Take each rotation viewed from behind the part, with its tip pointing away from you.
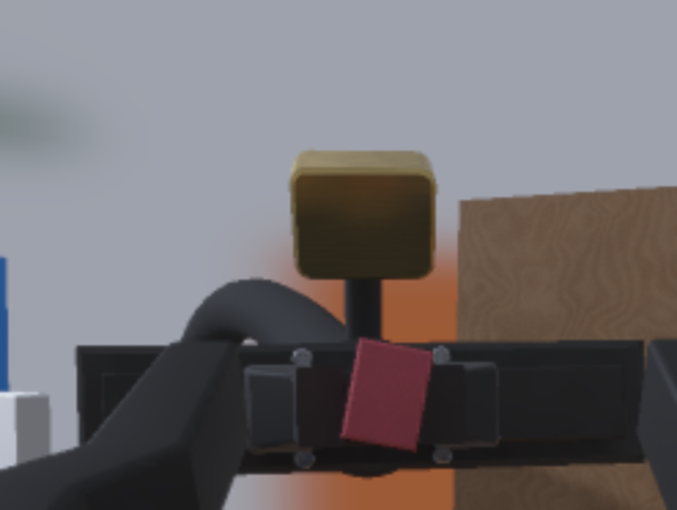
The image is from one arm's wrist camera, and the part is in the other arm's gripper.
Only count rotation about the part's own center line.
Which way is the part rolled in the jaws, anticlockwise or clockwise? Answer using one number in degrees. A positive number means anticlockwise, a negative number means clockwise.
12
